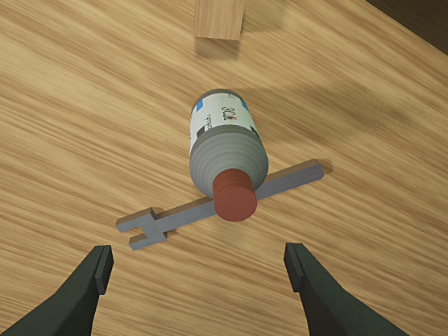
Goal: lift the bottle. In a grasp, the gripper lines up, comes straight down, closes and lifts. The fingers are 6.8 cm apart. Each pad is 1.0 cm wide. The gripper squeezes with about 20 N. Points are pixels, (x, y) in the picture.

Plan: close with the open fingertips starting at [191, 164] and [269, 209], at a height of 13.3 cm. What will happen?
It's held firmly, and lifts cleanly.
